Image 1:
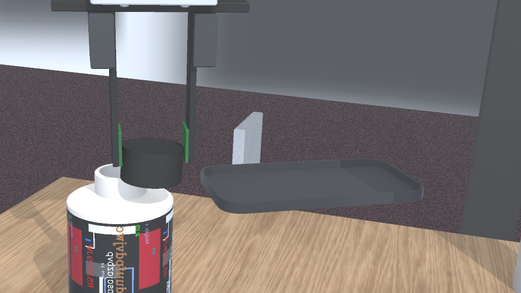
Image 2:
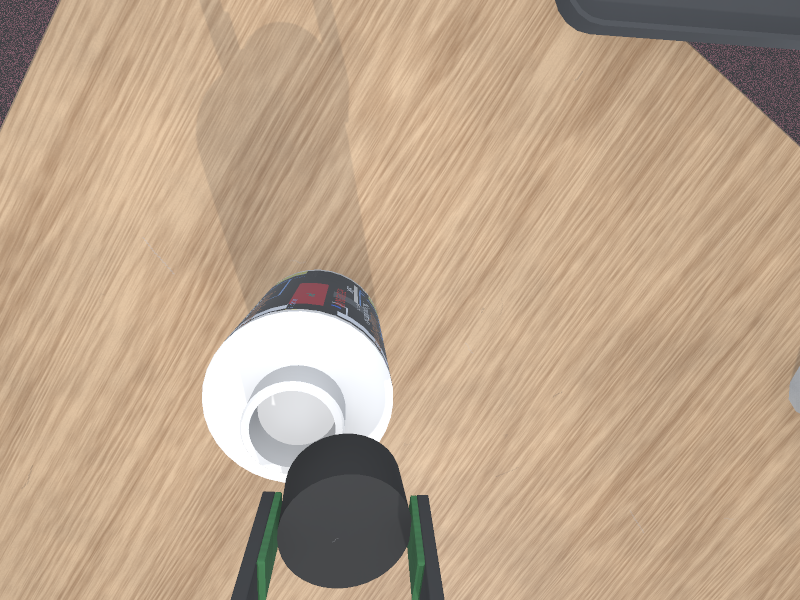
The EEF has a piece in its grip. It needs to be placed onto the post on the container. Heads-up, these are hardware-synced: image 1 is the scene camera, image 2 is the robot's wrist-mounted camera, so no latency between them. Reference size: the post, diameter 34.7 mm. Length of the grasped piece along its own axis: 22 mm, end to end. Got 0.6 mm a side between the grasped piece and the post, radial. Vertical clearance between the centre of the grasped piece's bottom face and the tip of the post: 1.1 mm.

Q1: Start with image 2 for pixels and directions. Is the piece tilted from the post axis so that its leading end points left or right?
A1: Left

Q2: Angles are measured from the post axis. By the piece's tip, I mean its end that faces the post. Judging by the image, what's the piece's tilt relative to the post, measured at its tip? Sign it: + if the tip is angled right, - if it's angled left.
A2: -3°

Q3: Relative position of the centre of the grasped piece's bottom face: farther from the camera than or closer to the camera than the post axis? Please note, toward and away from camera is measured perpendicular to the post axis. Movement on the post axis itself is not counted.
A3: Farther
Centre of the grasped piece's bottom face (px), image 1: (151, 178)
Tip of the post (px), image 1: (120, 170)
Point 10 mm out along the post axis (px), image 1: (120, 156)
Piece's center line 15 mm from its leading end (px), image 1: (152, 156)
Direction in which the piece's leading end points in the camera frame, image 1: [-0.11, 0.96, 0.26]
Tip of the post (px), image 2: (292, 429)
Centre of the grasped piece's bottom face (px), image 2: (343, 484)
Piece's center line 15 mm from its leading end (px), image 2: (345, 515)
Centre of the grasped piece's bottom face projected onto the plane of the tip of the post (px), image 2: (343, 482)
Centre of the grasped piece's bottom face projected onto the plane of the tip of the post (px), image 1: (151, 180)

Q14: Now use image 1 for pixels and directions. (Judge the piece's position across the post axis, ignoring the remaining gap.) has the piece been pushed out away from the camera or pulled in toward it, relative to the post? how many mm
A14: pulled in toward the camera, 18.4 mm

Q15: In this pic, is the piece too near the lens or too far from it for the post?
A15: Too near
